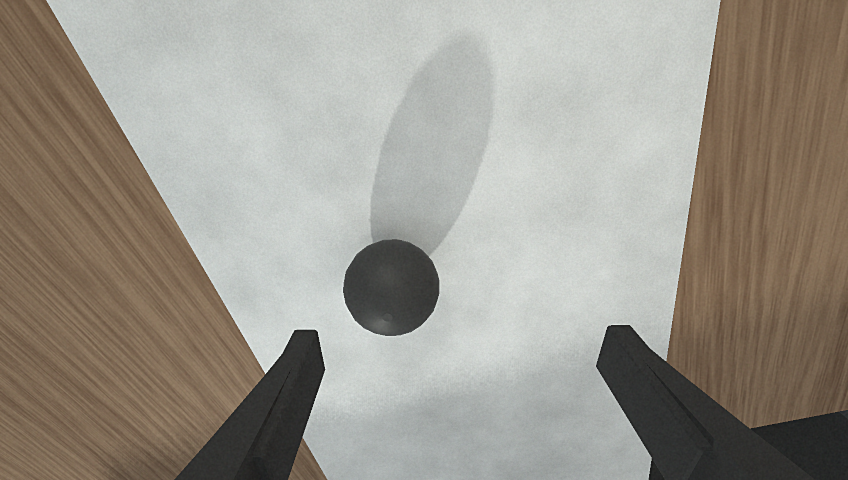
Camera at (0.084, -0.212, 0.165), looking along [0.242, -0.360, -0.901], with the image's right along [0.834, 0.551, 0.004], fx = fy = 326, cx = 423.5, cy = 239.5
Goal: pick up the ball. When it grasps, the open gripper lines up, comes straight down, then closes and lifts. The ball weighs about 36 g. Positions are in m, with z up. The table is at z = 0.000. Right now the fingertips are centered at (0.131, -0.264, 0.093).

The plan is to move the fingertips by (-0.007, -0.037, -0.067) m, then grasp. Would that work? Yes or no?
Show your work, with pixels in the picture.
Open fingertips: (315, 293) and (472, 291)
Their height above the table: 0.026 m
Way in: clear.
The fingers overlap it by 0.023 m from their tips.
Width at the pads: 0.047 m
Once gripped, the pads press on it about 10° from head-on.
Weight: about 36 g
Center of mass: (392, 286), 0.003 m horizontally from the middle of where it's gripped
The pads can hold that.
Answer: Yes

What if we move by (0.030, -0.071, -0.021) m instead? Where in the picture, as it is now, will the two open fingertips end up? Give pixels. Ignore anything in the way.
(326, 441) and (506, 439)

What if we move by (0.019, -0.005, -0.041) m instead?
(384, 305) and (575, 302)

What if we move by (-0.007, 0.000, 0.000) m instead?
(300, 340) and (583, 336)

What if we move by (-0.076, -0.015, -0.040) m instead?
(145, 208) and (367, 205)

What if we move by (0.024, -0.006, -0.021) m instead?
(389, 345) and (607, 342)

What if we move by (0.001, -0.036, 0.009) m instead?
(264, 445) and (527, 442)

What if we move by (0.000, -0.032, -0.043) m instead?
(317, 324) and (498, 321)

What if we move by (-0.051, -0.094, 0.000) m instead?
(75, 456) and (302, 453)
